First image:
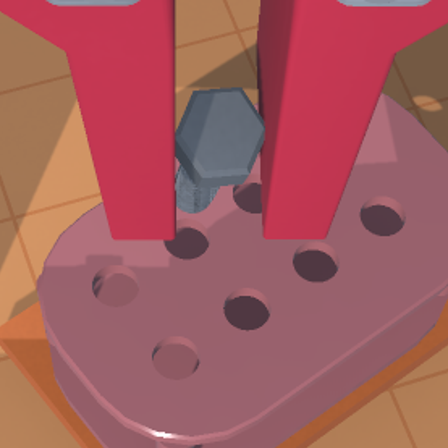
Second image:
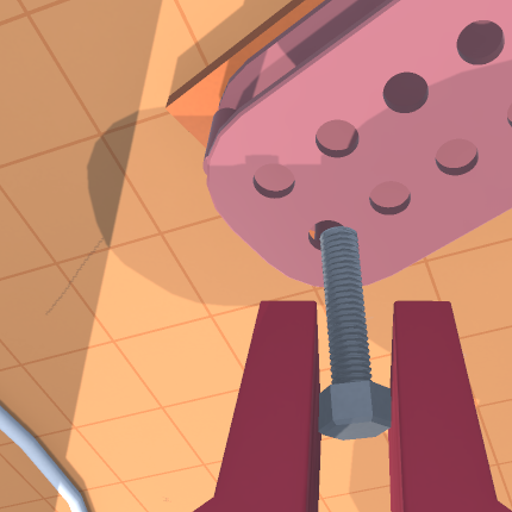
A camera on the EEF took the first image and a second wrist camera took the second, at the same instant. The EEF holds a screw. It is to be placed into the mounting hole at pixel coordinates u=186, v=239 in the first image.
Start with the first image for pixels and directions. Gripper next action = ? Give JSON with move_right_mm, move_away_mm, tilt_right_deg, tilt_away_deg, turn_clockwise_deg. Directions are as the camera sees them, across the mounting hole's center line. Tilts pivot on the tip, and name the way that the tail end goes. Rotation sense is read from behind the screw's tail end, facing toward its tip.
{"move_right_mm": -0.4, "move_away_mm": 4.4, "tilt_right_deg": -6, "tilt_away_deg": 23, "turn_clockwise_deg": 0}
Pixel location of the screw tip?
(191, 192)
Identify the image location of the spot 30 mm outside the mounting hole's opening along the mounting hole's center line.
(194, 75)
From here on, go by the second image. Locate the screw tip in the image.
(338, 235)
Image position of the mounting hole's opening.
(337, 139)
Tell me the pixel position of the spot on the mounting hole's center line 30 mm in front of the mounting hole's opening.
(337, 280)
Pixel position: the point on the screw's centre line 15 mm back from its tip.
(348, 343)
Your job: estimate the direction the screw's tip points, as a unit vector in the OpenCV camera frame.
[-0.07, -0.90, 0.43]
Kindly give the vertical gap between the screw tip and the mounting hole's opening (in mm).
16
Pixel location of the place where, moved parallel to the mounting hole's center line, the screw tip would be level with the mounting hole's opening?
(338, 165)
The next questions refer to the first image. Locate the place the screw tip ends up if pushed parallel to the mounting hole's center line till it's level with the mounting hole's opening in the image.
(188, 268)
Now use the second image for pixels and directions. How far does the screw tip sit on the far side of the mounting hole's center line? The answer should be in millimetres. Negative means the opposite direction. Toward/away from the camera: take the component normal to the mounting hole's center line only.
4
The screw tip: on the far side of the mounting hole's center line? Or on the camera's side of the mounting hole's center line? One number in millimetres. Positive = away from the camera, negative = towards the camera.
4
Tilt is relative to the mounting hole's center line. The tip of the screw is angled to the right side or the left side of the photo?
It is angled to the left side.
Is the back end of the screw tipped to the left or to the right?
right
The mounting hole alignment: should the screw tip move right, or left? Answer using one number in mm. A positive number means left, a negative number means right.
0
